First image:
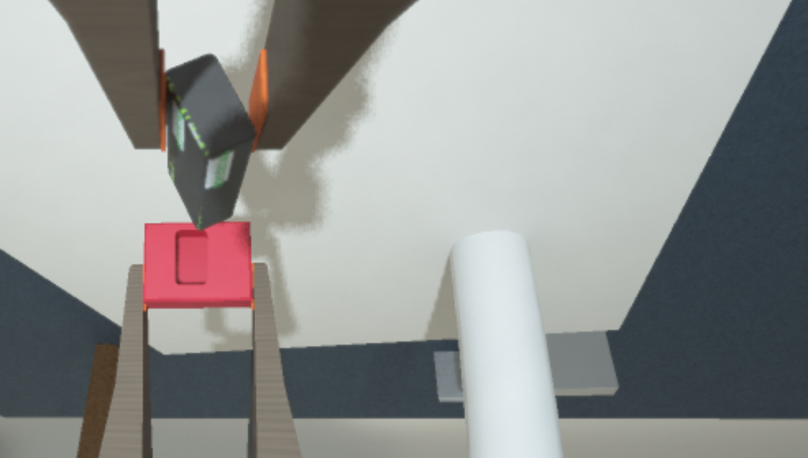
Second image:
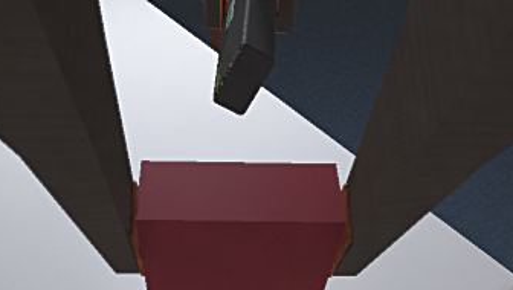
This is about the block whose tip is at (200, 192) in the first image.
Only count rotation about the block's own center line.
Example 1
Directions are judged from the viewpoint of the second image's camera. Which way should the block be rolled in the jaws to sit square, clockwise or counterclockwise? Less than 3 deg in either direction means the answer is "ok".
counterclockwise

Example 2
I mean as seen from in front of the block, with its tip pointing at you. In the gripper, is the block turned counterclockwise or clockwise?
clockwise
